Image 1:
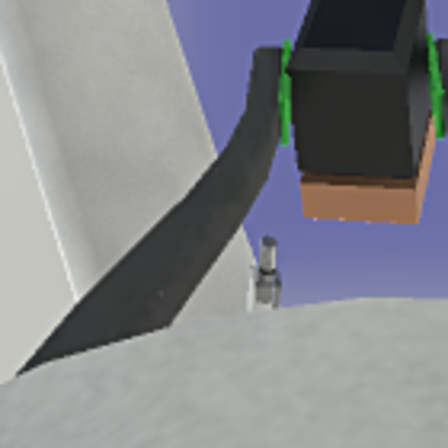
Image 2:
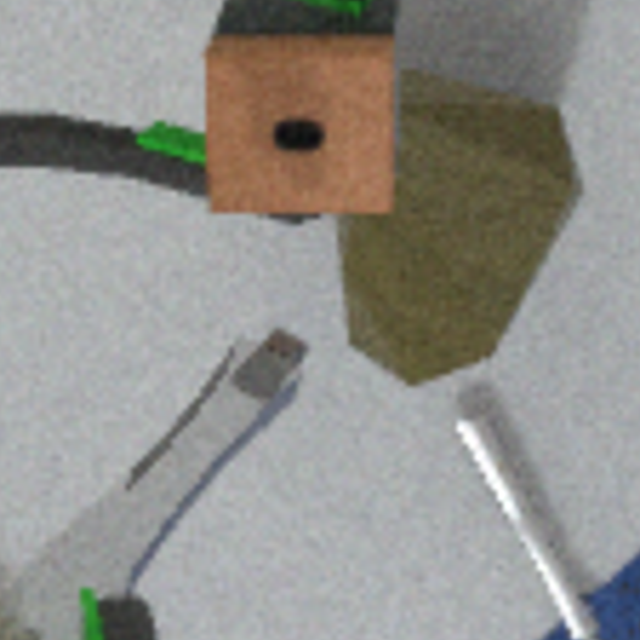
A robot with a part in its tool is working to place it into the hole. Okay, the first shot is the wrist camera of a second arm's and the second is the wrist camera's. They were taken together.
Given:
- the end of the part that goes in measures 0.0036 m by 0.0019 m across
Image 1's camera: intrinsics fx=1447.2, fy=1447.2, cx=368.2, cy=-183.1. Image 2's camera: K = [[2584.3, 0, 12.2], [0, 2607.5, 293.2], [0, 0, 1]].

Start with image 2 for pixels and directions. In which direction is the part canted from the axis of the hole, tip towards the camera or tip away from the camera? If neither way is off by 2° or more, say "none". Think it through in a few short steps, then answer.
Tip at (289, 343)
30 mm back along its center line: (128, 525)
If it were straight, that would be at (262, 493)
The difference has a component of 70.1 px away from the camera
At about 12.67 px/mm, that's 70.1 / 12.67 = 5.5 mm
Its tail end leans asin(5.5 / 30) = 11° that way, so its tip points towards the camera
=> Towards
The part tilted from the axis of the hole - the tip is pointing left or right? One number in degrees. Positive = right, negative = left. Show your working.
Tip at (289, 343)
30 mm back along its center line: (128, 525)
If it were straight, that would be at (262, 493)
The difference has a component of 125.4 px left
At about 13.88 px/mm, that's 125.4 / 13.88 = 9.0 mm
Its tail end leans asin(9.0 / 30) = 17° that way, so its tip points right
=> 17
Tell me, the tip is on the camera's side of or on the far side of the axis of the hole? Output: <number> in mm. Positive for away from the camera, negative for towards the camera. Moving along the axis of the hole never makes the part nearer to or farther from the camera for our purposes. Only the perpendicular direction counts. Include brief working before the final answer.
Image 2: tip at (289, 343), hole at (298, 135)
Image 1: tip at (269, 241), hole at (372, 180)
Let g be the gap along the axis, d the offset away from image 2's camera, and s the offset to the right in image 2
s ≈ 2.6 mm
In image 2 it looks 16.6 mm out along the axis: 0.29 g + 0.96 d - 0.02 s = 16.6
In image 1 it looks 6.4 mm out along the axis: 0.77 g - 0.03 d - 0.64 s = 6.4
Solving: g = 11.0 mm, d = 14.0 mm
=> 14.0
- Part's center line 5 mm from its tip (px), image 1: (265, 277)
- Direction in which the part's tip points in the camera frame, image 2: [0.47, -0.43, 0.77]
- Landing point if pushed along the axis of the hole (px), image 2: (297, 297)
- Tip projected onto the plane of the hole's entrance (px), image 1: (259, 175)
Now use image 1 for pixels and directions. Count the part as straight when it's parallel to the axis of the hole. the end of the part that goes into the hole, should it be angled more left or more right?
left
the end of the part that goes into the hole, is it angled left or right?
right
